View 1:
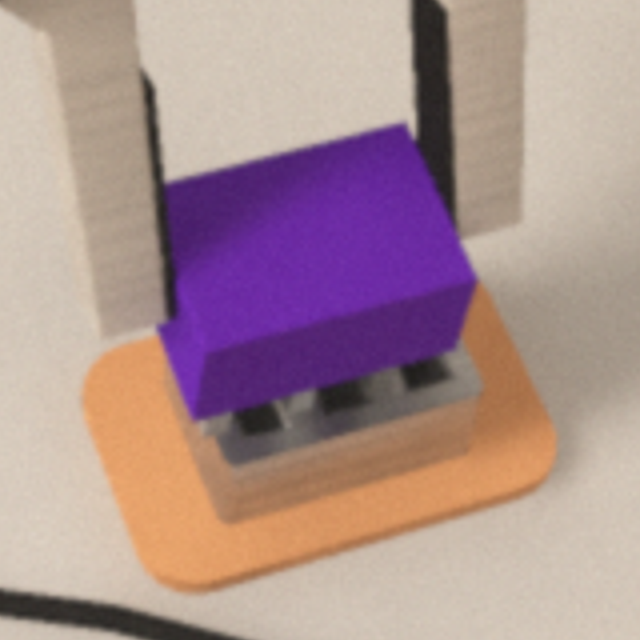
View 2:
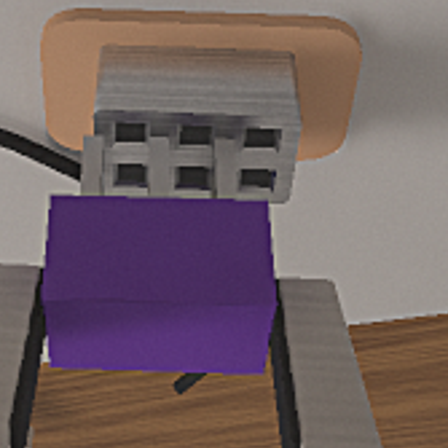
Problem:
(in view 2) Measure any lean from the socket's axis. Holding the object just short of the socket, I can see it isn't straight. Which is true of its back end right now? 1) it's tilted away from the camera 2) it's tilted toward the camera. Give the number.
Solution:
1
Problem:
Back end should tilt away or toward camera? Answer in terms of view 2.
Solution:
toward
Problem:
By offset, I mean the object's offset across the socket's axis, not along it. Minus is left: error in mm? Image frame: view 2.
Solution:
-6.9 mm
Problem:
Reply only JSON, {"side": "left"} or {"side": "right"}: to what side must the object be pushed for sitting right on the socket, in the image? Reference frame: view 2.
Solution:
{"side": "right"}
